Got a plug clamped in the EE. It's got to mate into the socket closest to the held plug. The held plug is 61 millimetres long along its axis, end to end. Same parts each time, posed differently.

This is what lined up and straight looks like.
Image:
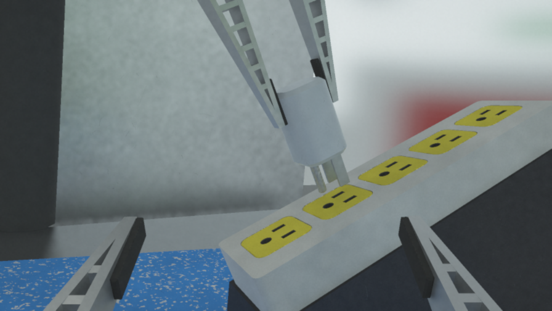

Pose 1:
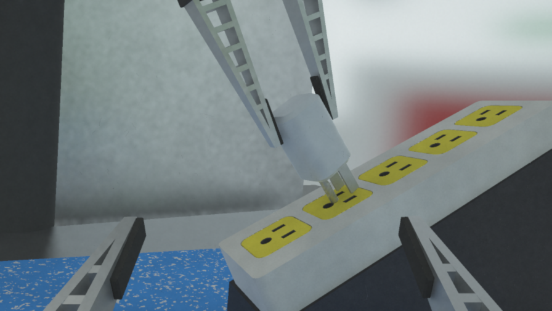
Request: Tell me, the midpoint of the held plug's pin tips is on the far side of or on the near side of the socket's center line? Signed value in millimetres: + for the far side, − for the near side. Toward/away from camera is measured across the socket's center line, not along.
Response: 1.9

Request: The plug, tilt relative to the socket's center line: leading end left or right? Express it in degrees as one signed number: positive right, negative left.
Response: 9.7

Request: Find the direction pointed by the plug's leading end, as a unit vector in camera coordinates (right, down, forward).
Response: [0.50, 0.80, 0.33]

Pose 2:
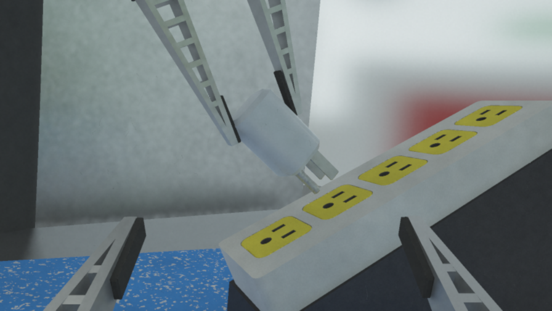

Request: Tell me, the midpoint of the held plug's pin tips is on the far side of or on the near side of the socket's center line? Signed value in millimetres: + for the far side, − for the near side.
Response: -4.7

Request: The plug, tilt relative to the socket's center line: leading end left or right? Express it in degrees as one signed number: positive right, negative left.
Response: 23.9

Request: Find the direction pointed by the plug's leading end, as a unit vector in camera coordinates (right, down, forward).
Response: [0.69, 0.67, 0.26]

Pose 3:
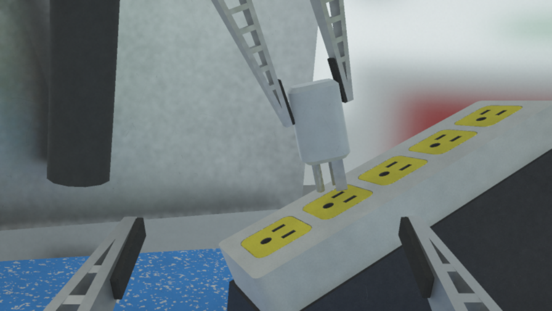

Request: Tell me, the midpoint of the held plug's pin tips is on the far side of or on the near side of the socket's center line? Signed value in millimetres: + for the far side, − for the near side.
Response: 1.8

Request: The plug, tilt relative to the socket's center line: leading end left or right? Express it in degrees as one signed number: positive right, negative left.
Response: -8.5

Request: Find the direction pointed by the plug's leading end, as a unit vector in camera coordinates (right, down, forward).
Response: [0.20, 0.96, 0.21]
